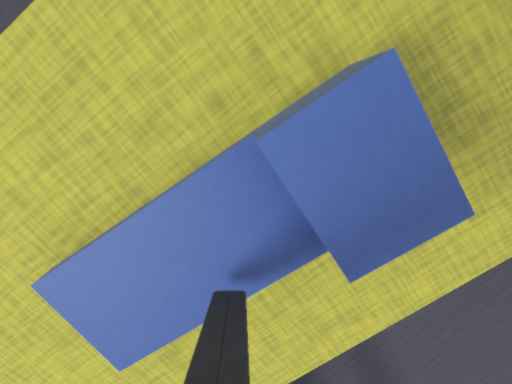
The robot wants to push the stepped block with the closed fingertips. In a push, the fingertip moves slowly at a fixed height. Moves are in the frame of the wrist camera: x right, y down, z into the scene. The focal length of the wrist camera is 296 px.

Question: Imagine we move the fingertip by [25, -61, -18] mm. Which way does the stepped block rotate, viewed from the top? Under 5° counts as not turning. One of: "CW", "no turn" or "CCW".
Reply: no turn

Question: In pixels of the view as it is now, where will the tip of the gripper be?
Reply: [297, 142]

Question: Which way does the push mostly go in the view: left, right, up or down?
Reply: up

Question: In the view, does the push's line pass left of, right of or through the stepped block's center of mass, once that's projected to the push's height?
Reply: Through it
